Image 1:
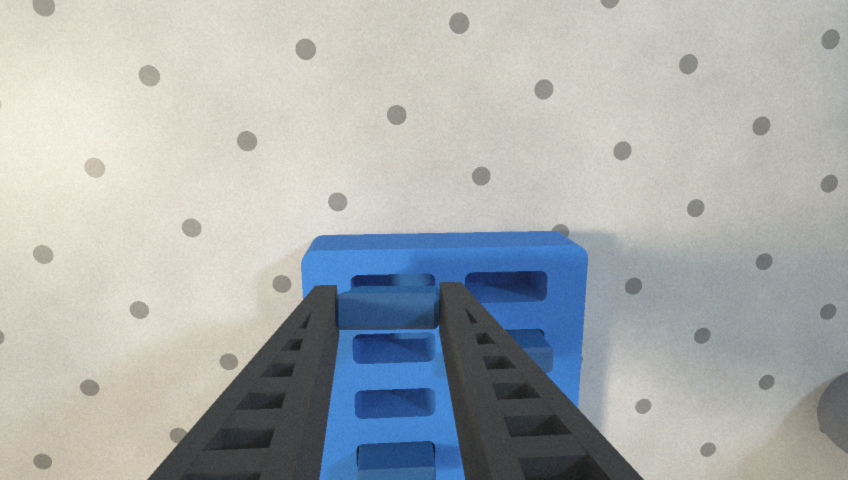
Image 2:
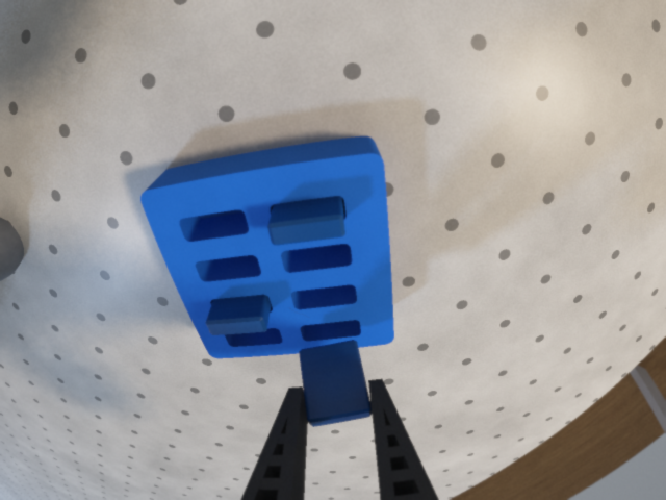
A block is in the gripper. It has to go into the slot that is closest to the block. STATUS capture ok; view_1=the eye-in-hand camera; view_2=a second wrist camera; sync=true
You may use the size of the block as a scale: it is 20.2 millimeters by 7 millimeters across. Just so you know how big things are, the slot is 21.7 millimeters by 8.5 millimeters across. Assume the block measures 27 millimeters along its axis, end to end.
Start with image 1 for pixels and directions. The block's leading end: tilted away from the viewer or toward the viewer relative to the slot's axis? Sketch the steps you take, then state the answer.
Leading end at [397, 300]
20 mm back along its center line: [389, 308]
If it were straight, that would be at [400, 332]
The difference has a component of 23.3 px toward the viewer
At about 4.61 px/mm, that's 23.3 / 4.61 = 5.1 mm
Its rear end leans asin(5.1 / 20) = 15° that way, so its leading end points away from the viewer
=> away
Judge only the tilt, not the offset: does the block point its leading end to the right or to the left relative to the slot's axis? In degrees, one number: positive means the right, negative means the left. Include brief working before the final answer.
Leading end at [397, 300]
20 mm back along its center line: [389, 308]
If it were straight, that would be at [400, 332]
The difference has a component of 9.1 px to the left
At about 4.91 px/mm, that's 9.1 / 4.91 = 1.9 mm
Its rear end leans asin(1.9 / 20) = 5° that way, so its leading end points to the right
=> 5
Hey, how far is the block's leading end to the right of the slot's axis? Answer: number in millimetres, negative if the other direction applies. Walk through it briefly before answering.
Leading end at [397, 300], slot at [393, 290]
Gap along the axis ≈ 8.1 mm
Pushed straight in, it lands at [397, 289]
Its miss has a component of 3.9 px to the right
Scale that way ≈ 3.91 px/mm
Offset = 3.9 / 3.91 = 1.0 mm
=> 1.0
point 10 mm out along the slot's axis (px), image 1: [393, 303]
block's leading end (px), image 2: [328, 347]
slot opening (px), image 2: [330, 330]
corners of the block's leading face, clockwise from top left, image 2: [301, 349], [353, 339], [354, 346], [303, 355]
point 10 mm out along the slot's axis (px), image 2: [331, 351]
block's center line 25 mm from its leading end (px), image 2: [339, 415]
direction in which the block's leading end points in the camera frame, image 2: [-0.15, -0.71, 0.69]
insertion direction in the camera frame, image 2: [-0.02, -0.53, 0.85]
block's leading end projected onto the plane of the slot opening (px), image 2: [328, 331]
